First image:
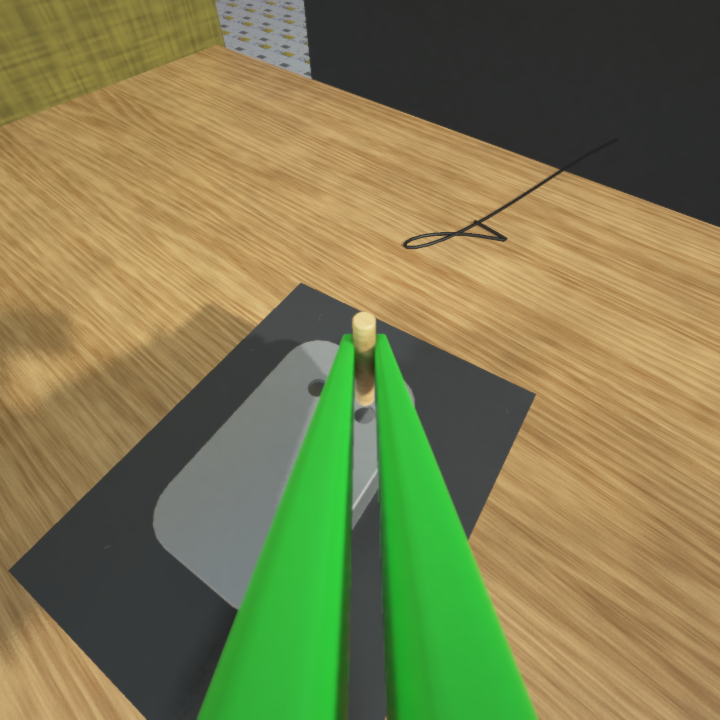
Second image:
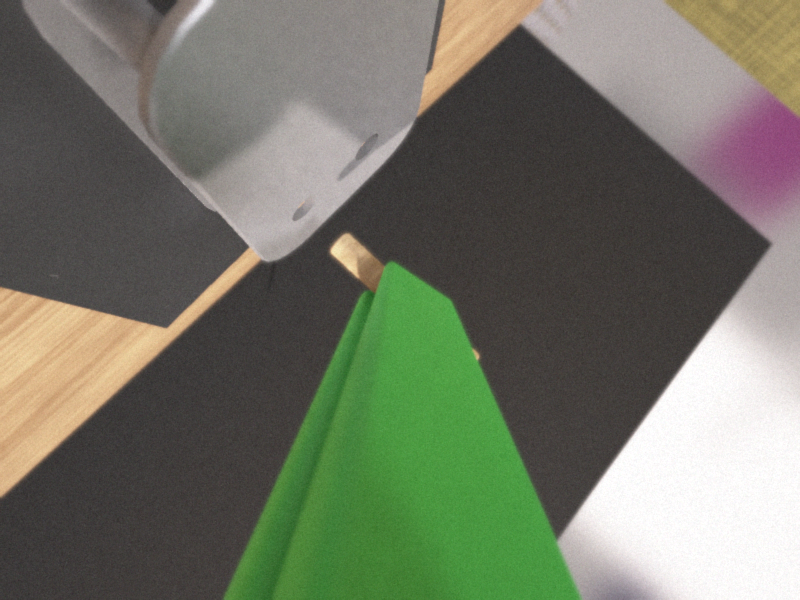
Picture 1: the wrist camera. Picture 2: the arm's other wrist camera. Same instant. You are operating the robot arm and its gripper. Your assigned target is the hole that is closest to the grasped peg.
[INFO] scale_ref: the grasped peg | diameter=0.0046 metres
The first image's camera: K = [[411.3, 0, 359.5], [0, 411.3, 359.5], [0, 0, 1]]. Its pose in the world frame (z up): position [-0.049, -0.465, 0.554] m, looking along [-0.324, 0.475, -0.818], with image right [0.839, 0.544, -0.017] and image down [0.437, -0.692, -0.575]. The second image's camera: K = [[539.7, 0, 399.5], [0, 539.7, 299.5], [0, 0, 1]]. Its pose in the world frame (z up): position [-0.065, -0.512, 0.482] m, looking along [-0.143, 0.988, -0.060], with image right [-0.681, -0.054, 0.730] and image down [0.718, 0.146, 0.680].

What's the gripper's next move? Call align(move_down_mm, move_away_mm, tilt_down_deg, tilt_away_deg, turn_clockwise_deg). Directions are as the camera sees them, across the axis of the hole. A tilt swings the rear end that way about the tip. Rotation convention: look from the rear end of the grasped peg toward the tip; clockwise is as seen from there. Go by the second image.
align(-0.3, -0.1, 0, 0, 0)
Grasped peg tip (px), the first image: (365, 398)
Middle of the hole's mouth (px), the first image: (364, 414)
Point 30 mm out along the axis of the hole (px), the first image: (362, 348)
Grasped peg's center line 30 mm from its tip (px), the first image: (364, 322)
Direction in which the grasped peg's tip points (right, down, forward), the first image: [0.02, 0.57, 0.82]
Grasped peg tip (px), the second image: (338, 242)
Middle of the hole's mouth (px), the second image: (304, 208)
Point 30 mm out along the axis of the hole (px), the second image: (431, 326)
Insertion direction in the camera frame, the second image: [-0.73, -0.68, 0.06]
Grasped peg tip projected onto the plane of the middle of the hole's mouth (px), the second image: (303, 209)
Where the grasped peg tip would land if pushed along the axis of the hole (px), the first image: (365, 414)
